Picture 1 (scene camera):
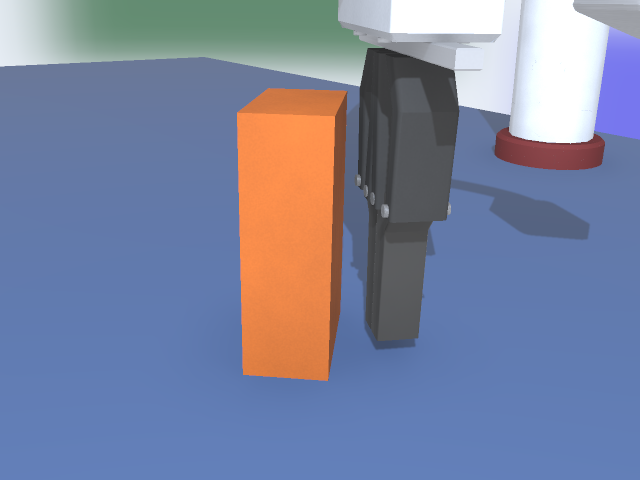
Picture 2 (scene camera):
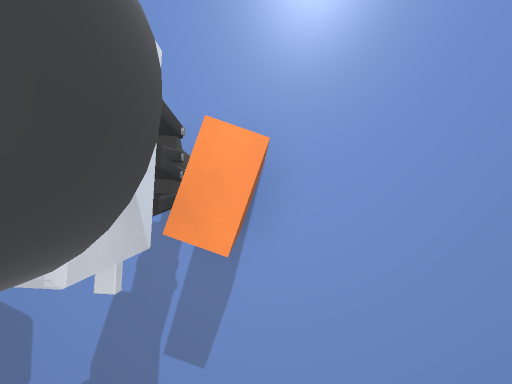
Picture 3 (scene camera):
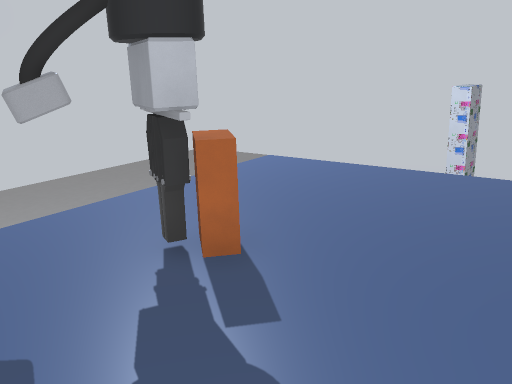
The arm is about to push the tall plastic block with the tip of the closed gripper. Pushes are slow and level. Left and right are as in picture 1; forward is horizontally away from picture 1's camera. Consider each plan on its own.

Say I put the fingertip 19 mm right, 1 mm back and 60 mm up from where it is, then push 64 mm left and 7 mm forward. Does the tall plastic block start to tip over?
Yes.

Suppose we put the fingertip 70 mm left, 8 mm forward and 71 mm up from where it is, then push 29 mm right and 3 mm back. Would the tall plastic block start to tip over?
Yes
